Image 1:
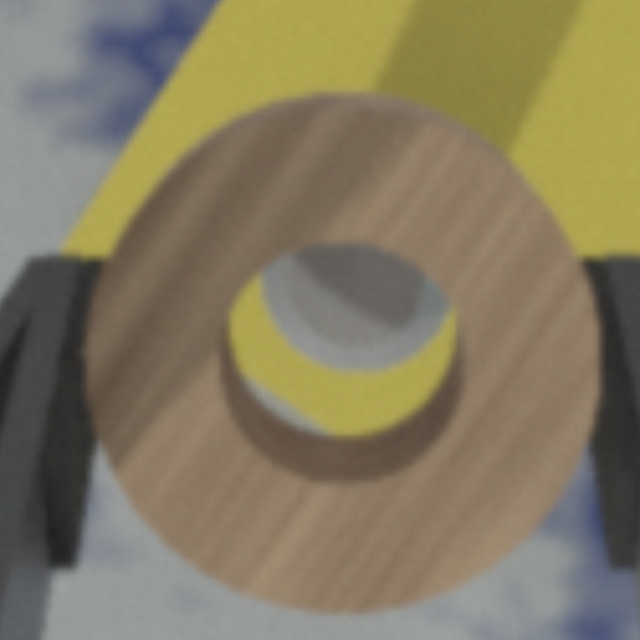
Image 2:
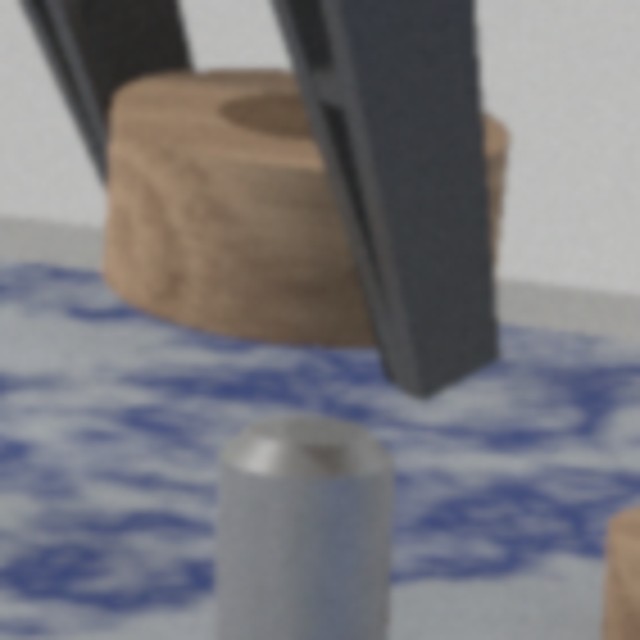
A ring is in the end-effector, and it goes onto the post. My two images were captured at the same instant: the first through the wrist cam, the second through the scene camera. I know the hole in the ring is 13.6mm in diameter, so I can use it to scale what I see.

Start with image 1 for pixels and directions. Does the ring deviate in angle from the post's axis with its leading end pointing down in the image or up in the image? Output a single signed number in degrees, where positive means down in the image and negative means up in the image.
0

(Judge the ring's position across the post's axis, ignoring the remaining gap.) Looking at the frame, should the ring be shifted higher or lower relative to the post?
Higher

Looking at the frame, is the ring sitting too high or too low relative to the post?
Too low

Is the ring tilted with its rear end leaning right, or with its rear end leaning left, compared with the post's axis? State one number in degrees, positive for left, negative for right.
-5

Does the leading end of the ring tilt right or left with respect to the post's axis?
left
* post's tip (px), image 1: (355, 279)
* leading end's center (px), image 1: (343, 325)
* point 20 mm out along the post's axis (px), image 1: (325, 328)
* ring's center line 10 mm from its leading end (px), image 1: (343, 354)
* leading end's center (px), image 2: (299, 290)
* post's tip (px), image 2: (308, 430)
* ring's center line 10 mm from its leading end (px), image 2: (309, 156)
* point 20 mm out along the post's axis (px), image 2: (317, 159)
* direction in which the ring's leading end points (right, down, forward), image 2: [-0.11, 0.92, 0.37]
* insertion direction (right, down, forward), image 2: [-0.06, 0.95, 0.30]
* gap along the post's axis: 11 mm
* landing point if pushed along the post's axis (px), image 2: (294, 432)
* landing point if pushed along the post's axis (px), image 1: (357, 299)
